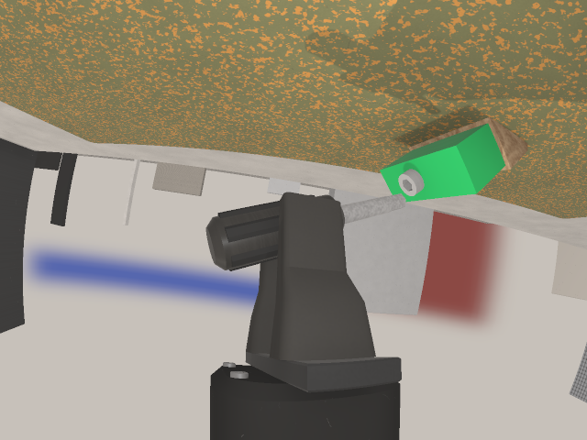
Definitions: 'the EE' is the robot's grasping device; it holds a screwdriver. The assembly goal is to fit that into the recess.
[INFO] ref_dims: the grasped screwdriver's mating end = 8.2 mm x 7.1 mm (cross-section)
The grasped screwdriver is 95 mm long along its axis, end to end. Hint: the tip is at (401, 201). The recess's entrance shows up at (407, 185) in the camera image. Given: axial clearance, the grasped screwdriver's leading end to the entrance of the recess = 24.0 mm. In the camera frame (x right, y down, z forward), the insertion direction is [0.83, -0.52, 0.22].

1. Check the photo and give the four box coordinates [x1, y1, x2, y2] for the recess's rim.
[402, 179, 412, 191]

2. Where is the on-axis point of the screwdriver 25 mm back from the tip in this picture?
(364, 209)

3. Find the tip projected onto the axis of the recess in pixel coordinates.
(379, 204)

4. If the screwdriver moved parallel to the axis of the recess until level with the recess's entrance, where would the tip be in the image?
(429, 180)

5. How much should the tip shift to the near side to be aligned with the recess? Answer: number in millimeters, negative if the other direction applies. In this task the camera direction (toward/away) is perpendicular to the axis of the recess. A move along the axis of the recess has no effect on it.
-20.9

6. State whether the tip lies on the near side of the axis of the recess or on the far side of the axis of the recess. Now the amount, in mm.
20.9 mm to the near side

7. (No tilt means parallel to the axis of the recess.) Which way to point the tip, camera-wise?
Toward the camera.

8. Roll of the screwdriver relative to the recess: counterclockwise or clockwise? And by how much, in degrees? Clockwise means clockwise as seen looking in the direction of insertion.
Can't tell exactly from this view: probably between 3° clockwise and 26° counterclockwise. A closer look or another angle would help.

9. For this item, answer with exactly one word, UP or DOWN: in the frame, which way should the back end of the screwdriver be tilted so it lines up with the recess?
DOWN

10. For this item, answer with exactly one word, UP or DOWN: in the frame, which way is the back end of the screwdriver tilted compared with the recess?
UP
